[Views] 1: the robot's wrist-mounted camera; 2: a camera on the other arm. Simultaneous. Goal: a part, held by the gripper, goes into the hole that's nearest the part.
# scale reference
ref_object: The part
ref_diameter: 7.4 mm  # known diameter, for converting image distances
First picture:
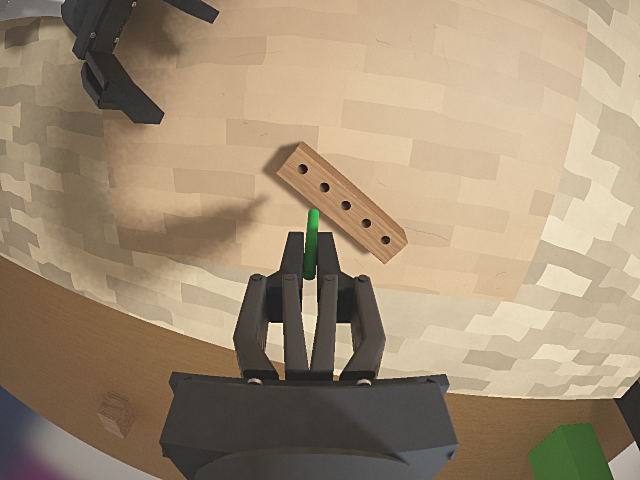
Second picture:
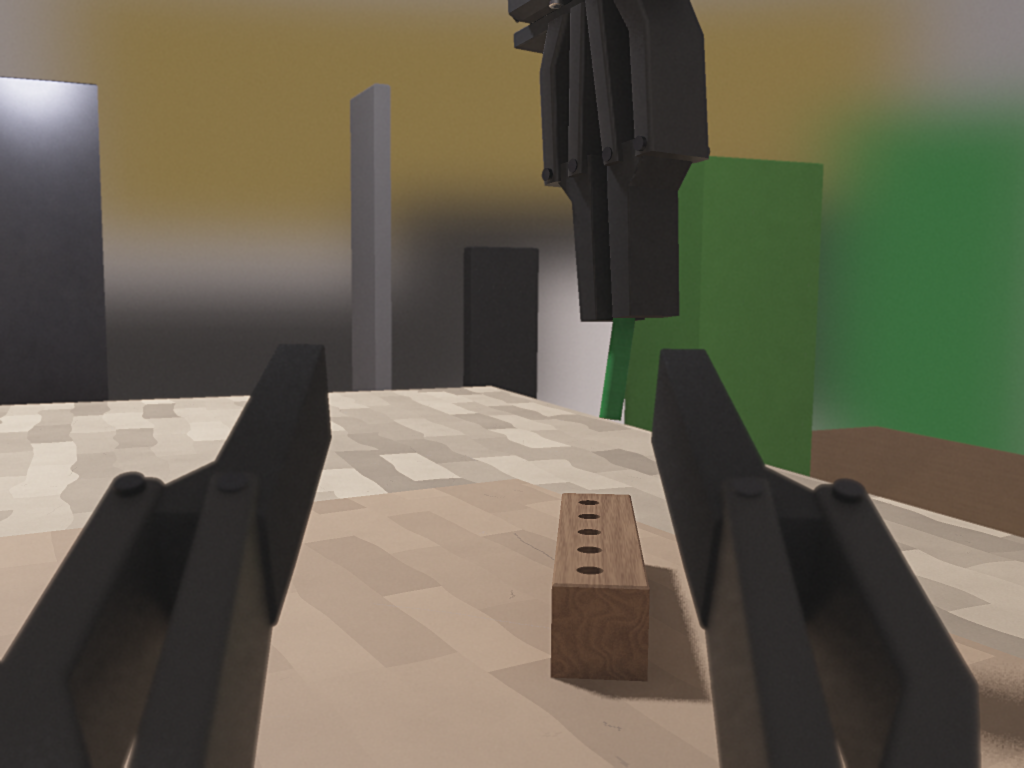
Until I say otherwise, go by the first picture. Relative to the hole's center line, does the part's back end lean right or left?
Right

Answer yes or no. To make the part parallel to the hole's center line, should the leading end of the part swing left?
No

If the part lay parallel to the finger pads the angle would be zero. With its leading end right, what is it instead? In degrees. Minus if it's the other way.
2

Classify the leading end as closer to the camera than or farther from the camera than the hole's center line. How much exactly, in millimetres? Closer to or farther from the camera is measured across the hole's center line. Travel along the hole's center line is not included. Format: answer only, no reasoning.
Farther, 5 mm

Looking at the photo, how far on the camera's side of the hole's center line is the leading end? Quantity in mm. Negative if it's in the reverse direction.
-5

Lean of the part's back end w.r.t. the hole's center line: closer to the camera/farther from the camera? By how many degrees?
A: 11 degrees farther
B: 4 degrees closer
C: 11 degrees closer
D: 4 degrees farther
A

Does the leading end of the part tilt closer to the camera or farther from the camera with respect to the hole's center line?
Closer

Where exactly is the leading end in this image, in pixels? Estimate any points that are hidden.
(313, 213)

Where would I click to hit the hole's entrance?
(324, 187)

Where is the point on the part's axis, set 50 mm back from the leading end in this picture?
(309, 263)

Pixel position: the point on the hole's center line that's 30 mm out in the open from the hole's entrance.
(320, 199)

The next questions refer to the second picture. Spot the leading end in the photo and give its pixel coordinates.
(610, 419)

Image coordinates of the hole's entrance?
(589, 549)

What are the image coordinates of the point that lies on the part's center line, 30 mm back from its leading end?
(622, 330)

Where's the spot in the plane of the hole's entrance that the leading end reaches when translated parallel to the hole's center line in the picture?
(607, 550)

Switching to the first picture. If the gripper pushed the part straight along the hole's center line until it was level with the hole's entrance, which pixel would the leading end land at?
(320, 192)
